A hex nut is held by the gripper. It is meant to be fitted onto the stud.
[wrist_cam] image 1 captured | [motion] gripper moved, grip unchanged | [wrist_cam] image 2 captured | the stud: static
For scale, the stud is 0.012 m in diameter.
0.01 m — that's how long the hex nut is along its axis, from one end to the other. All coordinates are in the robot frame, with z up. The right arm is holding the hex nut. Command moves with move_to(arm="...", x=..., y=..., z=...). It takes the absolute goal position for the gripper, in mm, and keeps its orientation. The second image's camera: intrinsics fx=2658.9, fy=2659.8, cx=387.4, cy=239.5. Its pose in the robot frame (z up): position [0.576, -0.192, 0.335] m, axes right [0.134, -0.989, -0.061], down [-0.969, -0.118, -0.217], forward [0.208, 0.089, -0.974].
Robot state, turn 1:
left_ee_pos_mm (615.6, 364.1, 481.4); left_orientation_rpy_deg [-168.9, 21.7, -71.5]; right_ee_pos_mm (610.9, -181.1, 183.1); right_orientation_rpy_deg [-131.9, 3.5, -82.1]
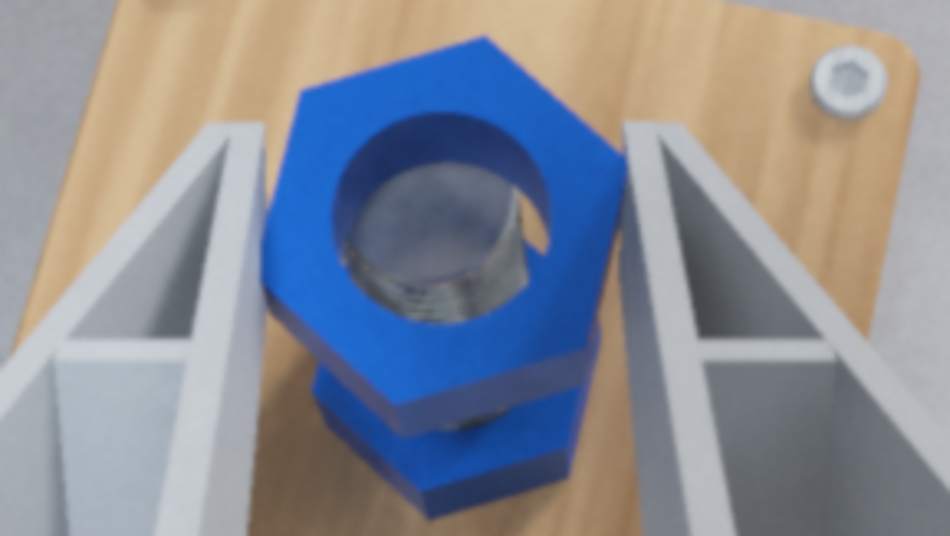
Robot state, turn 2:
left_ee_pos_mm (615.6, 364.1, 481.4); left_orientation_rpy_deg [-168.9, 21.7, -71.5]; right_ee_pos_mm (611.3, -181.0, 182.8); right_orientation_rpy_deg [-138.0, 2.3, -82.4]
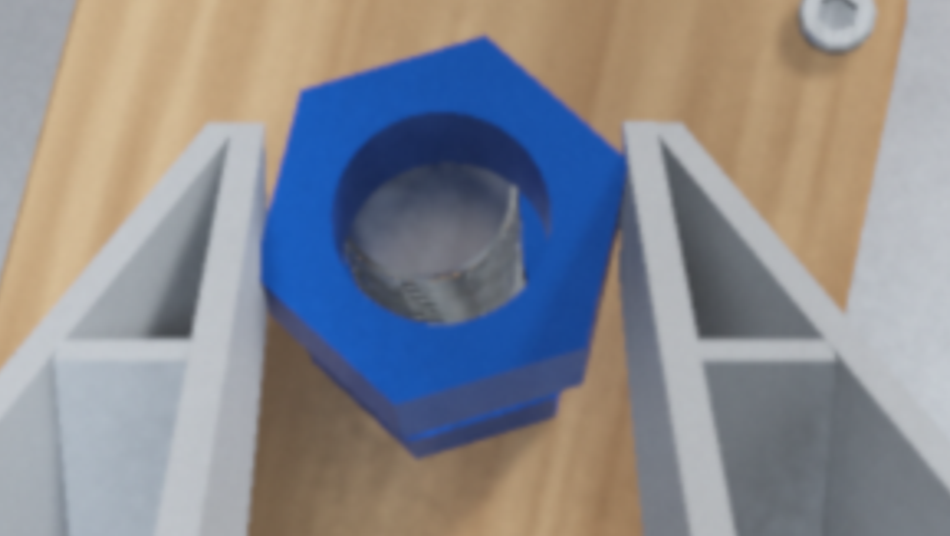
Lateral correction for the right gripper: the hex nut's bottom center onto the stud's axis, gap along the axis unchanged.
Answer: move_to(arm="right", x=616.3, y=-178.8, z=182.8)
